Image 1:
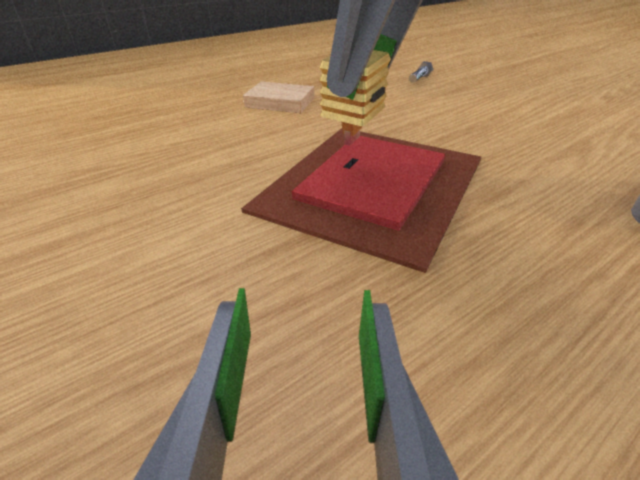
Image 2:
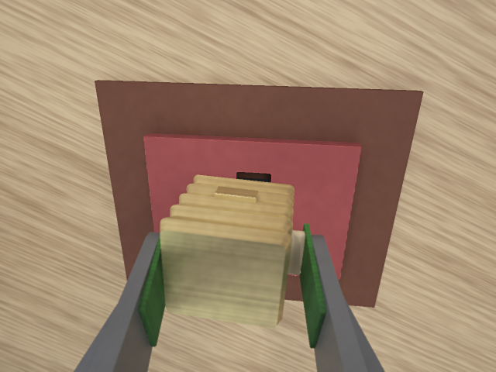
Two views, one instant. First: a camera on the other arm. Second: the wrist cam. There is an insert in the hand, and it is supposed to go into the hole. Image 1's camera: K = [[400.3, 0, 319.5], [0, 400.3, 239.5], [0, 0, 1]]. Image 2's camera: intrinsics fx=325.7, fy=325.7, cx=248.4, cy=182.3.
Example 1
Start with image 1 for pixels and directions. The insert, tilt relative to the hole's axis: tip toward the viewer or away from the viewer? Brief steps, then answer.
If it were straight, the insert would be seen about 66° from end-on
It's seen about 63° from end-on
Its rear end leans 66 - 63 = 3° toward the viewer, so its tip points away from the viewer
Answer: away

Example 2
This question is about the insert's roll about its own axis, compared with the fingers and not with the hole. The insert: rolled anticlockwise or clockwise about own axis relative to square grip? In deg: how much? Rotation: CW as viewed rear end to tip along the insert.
clockwise, 2°

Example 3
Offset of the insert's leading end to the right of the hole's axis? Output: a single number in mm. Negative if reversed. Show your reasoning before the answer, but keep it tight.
Tip at (352,140), hole at (351,163)
Gap along the axis ≈ 17.2 mm
Pushed straight in, it lands at (350,163)
Its miss has a component of 0.2 px to the left
Scale that way ≈ 1.41 px/mm
Offset = 0.2 / 1.41 = 0.1 mm
Answer: -0.1

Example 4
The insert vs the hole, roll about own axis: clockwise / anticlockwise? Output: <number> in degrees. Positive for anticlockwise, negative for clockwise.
-2

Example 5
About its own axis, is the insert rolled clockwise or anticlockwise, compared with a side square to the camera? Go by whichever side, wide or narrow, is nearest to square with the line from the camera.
clockwise
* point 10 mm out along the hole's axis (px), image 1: (351,150)
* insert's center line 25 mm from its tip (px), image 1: (353,105)
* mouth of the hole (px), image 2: (253,178)
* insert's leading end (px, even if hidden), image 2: (249,193)
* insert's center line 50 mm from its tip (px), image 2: (224,270)
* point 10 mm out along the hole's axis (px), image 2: (251,186)
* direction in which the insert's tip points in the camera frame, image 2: [0.15, -0.41, 0.90]
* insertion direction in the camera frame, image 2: [0.10, -0.40, 0.91]
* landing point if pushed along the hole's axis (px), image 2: (253,178)

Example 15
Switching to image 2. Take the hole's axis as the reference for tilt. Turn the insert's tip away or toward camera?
away

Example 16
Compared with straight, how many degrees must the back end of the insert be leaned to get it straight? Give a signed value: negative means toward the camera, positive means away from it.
-2°
